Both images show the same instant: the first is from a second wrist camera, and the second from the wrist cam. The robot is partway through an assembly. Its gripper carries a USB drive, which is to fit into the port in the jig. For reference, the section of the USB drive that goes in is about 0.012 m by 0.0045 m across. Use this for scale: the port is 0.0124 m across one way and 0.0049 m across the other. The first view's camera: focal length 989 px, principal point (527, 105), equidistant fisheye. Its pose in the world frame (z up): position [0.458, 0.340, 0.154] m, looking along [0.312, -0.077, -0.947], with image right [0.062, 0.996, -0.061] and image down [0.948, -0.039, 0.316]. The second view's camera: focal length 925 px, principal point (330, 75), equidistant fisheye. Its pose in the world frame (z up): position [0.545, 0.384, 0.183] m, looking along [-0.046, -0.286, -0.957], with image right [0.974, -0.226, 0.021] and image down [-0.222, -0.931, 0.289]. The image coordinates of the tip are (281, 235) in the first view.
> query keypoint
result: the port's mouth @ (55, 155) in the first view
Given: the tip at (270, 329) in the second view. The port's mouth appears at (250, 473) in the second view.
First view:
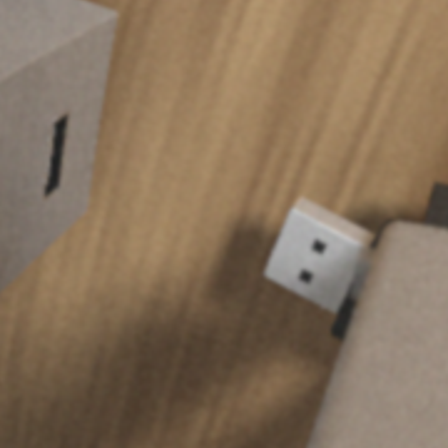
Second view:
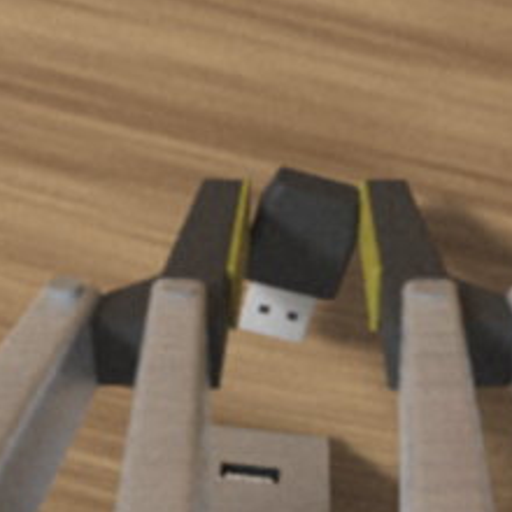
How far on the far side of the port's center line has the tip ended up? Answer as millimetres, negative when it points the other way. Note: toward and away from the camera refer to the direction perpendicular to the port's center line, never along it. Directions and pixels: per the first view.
0.9
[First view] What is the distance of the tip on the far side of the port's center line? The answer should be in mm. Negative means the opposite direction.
0.9
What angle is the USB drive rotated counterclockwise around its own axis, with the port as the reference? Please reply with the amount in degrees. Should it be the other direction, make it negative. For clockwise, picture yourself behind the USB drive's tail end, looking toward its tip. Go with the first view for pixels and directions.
0.0
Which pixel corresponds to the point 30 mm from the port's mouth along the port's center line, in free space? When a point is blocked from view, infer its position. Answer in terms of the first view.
(242, 224)
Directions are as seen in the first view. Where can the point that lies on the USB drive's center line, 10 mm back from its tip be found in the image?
(344, 269)
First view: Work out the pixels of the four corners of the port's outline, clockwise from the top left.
(52, 123), (68, 112), (59, 186), (43, 199)
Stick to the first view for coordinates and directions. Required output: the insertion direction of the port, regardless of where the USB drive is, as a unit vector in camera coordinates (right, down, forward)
[-0.95, -0.31, -0.04]
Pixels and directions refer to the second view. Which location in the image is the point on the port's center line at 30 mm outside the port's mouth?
(266, 356)
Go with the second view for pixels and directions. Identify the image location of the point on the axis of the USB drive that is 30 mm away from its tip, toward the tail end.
(316, 194)
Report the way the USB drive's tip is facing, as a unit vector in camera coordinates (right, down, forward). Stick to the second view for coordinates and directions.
[-0.29, 0.90, 0.33]
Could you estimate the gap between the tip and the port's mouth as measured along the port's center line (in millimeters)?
35.7 mm
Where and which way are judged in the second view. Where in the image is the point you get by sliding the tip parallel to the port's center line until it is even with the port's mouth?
(250, 470)
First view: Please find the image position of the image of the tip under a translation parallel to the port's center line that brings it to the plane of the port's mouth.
(58, 154)
